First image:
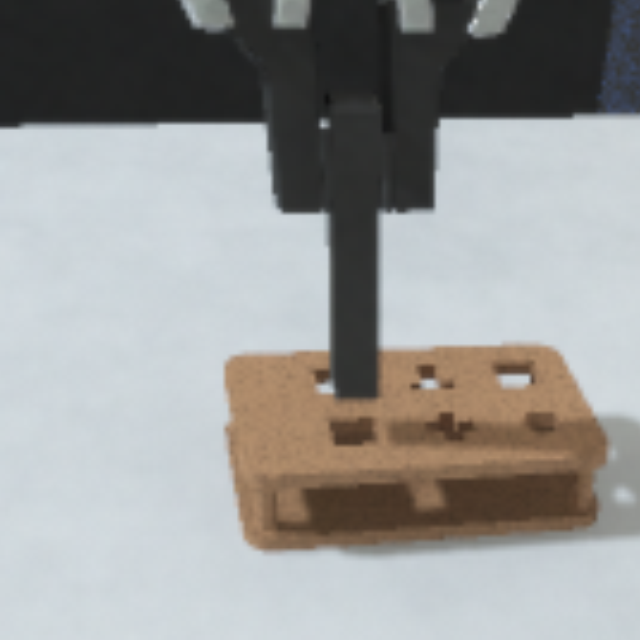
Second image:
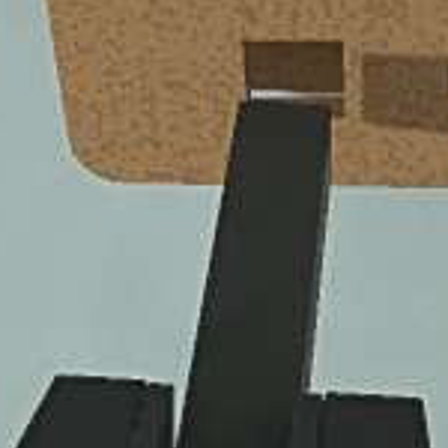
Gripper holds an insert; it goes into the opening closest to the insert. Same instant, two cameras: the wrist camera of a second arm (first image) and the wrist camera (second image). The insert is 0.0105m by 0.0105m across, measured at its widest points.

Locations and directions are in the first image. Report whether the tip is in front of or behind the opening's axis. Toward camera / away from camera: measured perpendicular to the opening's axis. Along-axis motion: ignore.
behind
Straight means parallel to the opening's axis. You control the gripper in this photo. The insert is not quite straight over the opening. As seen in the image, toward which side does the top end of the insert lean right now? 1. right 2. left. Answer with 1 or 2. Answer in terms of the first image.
2
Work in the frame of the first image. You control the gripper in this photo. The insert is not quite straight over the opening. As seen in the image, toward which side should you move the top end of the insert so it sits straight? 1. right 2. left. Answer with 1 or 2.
1
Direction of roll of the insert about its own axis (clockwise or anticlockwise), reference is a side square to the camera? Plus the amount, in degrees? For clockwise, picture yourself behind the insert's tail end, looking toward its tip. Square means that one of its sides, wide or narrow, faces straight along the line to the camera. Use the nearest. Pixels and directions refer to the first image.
Unclear from this view: somewhere between 30.0° clockwise and 19.0° anticlockwise. A closer look or another angle would help.
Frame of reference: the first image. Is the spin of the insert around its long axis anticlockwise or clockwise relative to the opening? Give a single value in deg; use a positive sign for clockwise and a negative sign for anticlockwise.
2.0
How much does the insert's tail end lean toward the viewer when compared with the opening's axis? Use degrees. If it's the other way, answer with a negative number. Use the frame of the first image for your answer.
0.3
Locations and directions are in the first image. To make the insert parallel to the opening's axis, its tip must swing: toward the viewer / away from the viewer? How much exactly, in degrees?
0.3° toward
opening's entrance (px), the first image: (354, 431)
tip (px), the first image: (354, 390)
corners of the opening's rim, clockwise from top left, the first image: (327, 419), (374, 417), (382, 443), (334, 446)
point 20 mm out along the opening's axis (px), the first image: (357, 362)
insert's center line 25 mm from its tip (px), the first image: (354, 299)
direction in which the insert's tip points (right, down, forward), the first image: [-0.08, 0.77, 0.63]
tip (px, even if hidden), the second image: (286, 135)
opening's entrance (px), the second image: (294, 80)
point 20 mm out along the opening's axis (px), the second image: (285, 192)
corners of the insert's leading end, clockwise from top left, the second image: (244, 101), (327, 106), (327, 168), (246, 163)
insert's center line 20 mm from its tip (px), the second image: (268, 259)
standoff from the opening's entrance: 11 mm
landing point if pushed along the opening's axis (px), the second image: (291, 73)
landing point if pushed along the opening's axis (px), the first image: (353, 429)
